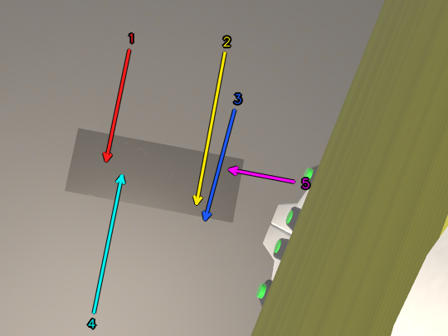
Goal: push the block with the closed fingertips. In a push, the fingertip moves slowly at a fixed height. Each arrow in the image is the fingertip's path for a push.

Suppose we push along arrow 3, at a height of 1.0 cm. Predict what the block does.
It slides, and turns clockwise by about 55° (seen from above).
